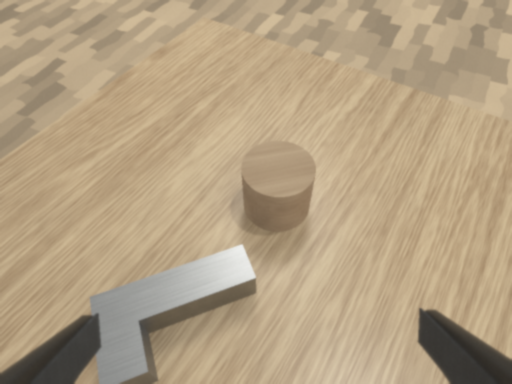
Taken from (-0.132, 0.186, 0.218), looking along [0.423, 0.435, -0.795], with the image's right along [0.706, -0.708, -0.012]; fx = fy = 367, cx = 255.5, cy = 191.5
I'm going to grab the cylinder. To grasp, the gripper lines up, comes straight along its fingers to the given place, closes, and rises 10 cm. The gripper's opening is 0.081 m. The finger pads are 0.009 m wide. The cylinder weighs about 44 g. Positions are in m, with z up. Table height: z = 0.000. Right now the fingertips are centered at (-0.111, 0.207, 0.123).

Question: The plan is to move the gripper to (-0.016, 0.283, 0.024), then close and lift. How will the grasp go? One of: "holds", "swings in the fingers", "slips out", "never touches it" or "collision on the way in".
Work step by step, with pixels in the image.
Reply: Open fingertips: (217, 190) and (339, 188)
Their height above the table: 0.024 m
Way in: clear.
The fingers overlap it by 0.024 m from their tips.
Width at the pads: 0.047 m
Once gripped, the pads press on it about 5° from head-on.
Weight: about 44 g
Center of mass: (277, 186)
The pads can hold that.
Answer: holds

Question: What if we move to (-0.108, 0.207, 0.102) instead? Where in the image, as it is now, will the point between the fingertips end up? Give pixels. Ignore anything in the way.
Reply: (267, 340)

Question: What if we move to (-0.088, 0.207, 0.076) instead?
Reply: (302, 321)
